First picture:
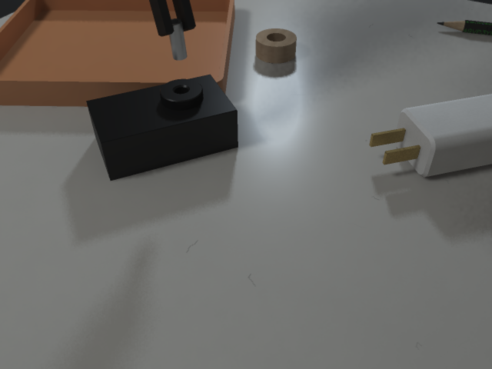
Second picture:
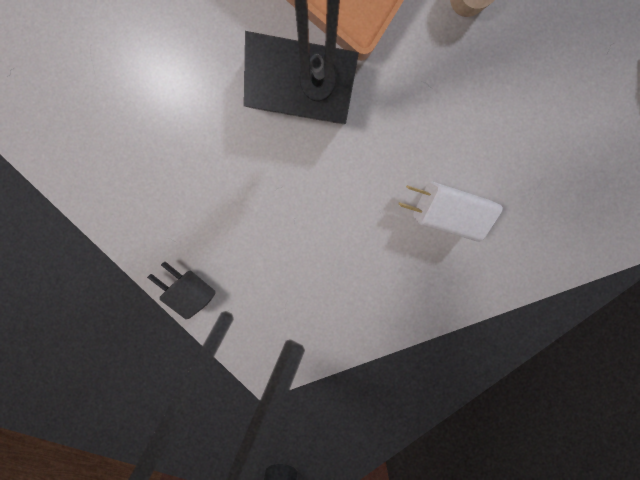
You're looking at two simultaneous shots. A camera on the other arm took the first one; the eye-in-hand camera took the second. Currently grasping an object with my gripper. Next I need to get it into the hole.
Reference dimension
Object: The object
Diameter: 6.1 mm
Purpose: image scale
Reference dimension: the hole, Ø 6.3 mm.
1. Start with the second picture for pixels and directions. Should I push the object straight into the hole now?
Not yet. Tilt the object's back end 3° right, pivoting on its tip. Move the object 1.4 mm left and 0.8 mm down in the image. Then guide it straight in.
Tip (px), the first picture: [180, 56]
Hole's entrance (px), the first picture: [181, 89]
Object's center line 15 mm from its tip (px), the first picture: [174, 23]
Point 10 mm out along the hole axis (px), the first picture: [179, 69]
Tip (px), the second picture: [319, 71]
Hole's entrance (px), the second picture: [317, 79]
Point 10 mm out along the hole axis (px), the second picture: [316, 75]
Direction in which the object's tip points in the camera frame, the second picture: [0.08, -0.41, 0.91]
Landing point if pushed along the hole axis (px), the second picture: [320, 77]
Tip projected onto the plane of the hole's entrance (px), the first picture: [183, 87]
